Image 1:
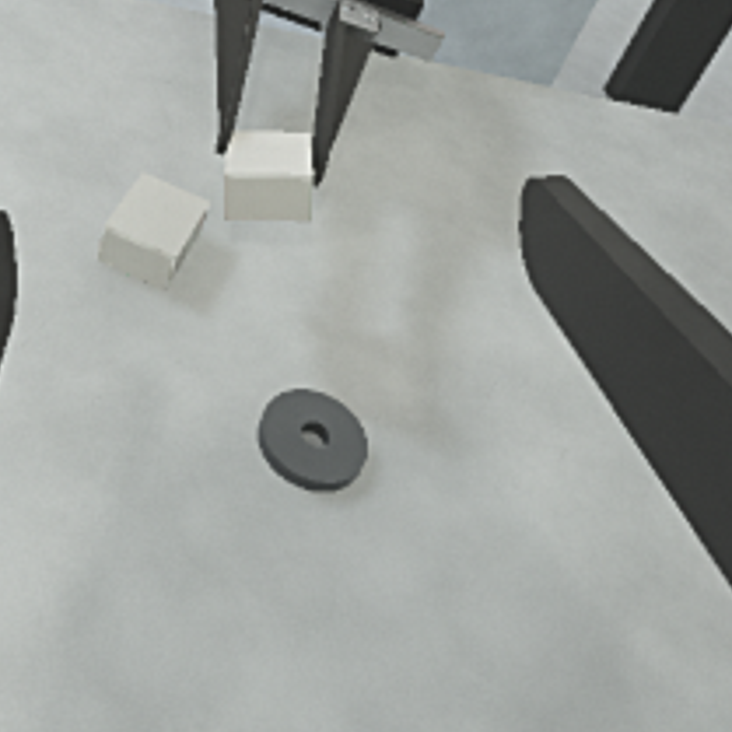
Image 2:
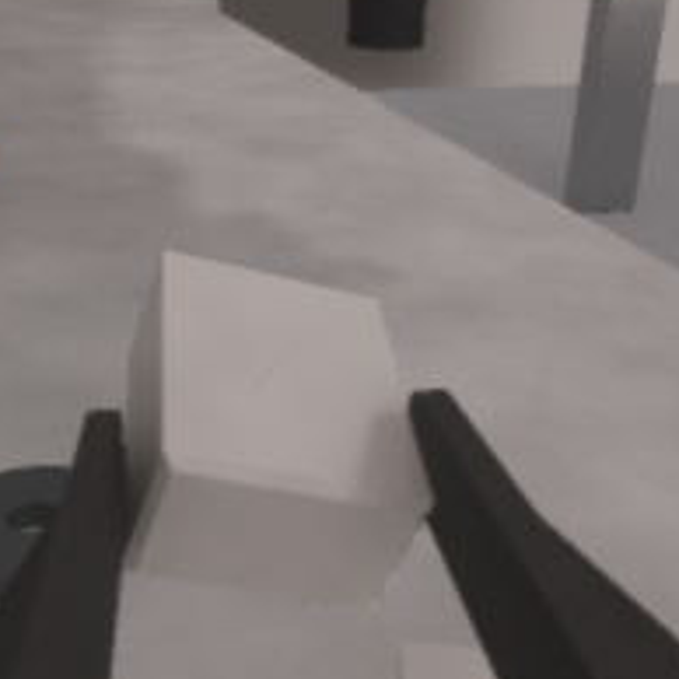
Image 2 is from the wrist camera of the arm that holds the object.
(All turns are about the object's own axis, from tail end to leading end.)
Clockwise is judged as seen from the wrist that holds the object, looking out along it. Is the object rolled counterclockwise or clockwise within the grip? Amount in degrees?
19° clockwise
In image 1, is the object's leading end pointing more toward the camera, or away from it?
toward
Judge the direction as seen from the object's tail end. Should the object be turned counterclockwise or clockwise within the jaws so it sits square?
counterclockwise
